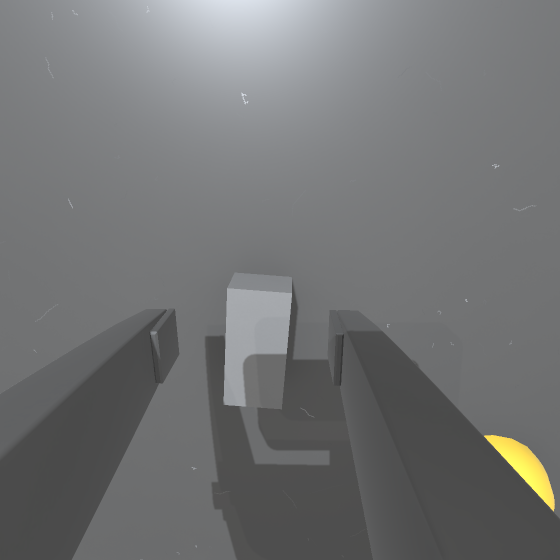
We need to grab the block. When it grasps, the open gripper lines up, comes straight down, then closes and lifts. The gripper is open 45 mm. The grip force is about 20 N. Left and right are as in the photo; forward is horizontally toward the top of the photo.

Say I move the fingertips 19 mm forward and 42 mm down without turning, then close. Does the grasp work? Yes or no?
No

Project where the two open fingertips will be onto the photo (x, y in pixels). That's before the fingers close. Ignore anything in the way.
(203, 240) and (318, 240)

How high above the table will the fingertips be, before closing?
2 mm

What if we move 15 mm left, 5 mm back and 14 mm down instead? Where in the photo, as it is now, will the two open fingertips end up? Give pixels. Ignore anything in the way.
(146, 326) and (278, 328)

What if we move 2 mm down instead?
(179, 328) and (327, 329)

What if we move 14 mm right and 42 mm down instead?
(241, 286) and (352, 287)

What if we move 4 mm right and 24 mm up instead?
(167, 375) and (356, 377)

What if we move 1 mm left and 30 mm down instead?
(196, 296) and (316, 297)

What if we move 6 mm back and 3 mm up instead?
(176, 356) and (328, 357)

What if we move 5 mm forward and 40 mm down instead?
(205, 276) and (318, 276)
